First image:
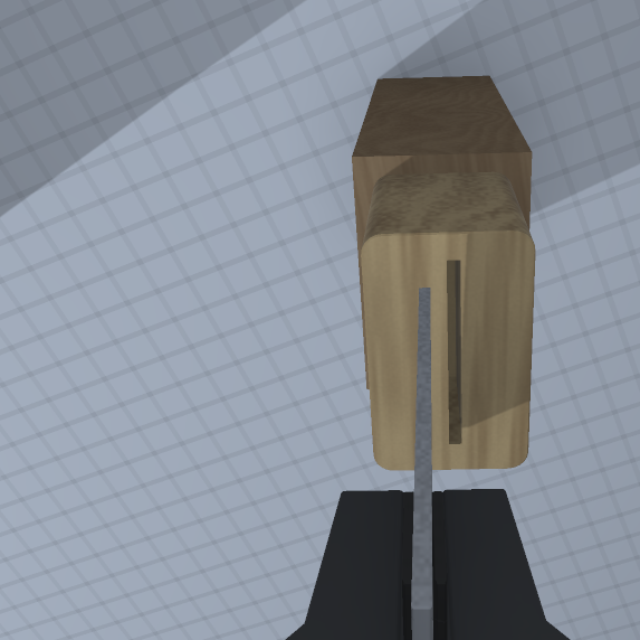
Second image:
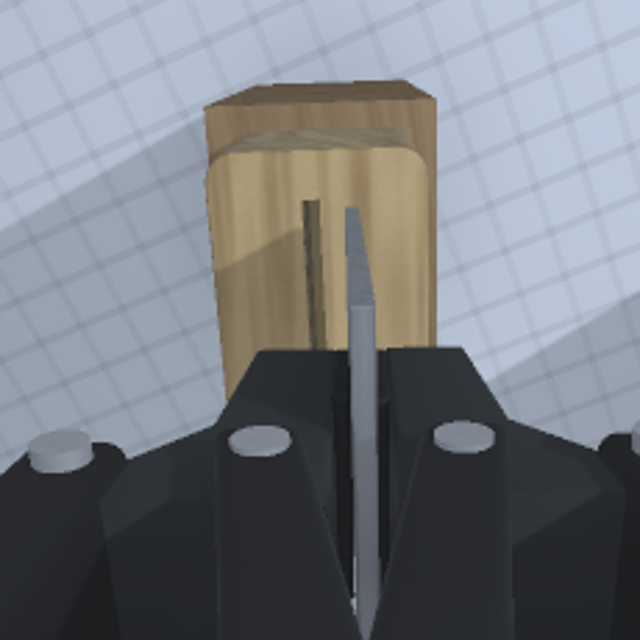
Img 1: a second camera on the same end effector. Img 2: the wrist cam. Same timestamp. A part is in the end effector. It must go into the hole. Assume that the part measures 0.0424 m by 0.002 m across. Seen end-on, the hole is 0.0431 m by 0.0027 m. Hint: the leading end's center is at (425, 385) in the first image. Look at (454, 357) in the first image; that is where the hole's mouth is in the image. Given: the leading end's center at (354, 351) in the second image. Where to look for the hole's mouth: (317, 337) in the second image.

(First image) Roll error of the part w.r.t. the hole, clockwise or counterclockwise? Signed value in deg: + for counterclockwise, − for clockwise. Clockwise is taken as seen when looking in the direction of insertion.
-1

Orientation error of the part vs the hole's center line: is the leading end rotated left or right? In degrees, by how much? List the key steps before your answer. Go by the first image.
Leading end at (425, 385)
30 mm back along its center line: (425, 509)
If it were straight, that would be at (427, 503)
The difference has a component of 2.5 px left
At about 6.66 px/mm, that's 2.5 / 6.66 = 0.4 mm
Its rear end leans asin(0.4 / 30) = 1° that way, so its leading end points right
So: Right, 1°

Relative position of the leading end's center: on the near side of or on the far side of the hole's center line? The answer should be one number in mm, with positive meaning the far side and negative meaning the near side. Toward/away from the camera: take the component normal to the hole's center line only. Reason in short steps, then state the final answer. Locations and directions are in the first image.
The first image: leading end at (425, 385), hole at (454, 357)
The second image: leading end at (354, 351), hole at (317, 337)
Let g be the gap along the axis, d the offset away from the first image's camera, and s the offset to the right in the first image
s ≈ -5.9 mm
In the first image it looks 4.8 mm out along the axis: 0.54 g + 0.84 d + 0.03 s = 4.8
In the second image it looks 1.5 mm out along the axis: 0.29 g - 0.94 d + 0.17 s = 1.5
Solving: g = 9.0 mm, d = 0.1 mm
So: 0.1

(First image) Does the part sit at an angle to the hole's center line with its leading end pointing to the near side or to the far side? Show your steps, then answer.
If it were straight, the part would be seen about 35° from end-on
It's seen about 37° from end-on
Its rear end leans 37 - 35 = 2° to the far side, so its leading end points to the near side
So: Near side
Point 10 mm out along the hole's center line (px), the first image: (457, 386)
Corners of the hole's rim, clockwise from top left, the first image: (446, 260), (460, 260), (461, 443), (449, 444)
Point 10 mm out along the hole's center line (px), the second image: (315, 357)
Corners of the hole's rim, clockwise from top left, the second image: (301, 200), (319, 199), (332, 459), (316, 460)
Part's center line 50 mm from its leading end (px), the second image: (363, 488)
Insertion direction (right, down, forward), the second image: [-0.01, -0.40, 0.92]
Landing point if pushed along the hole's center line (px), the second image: (354, 334)
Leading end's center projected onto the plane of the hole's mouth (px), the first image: (425, 359)
